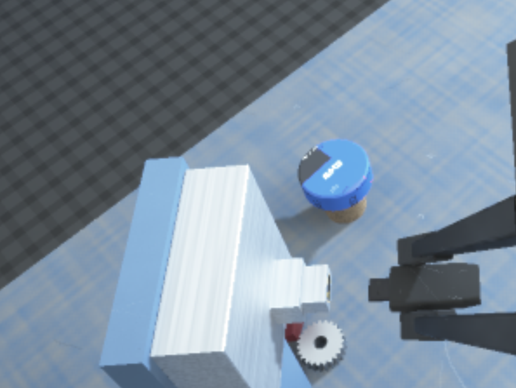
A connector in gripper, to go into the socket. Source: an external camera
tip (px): x=369, y=290
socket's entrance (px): x=328, y=288
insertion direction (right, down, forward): [-1.00, 0.09, 0.04]
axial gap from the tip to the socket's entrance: 12.6 mm
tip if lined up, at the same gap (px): x=367, y=285
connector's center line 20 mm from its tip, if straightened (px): x=429, y=285
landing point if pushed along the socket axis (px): x=331, y=293
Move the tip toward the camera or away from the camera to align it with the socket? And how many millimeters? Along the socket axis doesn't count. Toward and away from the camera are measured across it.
Can't tell exactly from this view: probably between 10.0 mm toward and 2.0 mm away. A closer look or another angle would help.
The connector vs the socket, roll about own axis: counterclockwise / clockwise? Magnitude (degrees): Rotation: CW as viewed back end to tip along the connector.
Unclear from this view: probably between 22.0° clockwise and 10.0° counterclockwise. A closer look or another angle would help.
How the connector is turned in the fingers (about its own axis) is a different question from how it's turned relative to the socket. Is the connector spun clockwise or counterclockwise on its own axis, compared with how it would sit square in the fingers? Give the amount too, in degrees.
Can't tell exactly from this view: somewhere between 56.0° clockwise and 25.0° clockwise. A closer look or another angle would help.
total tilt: 1.5°
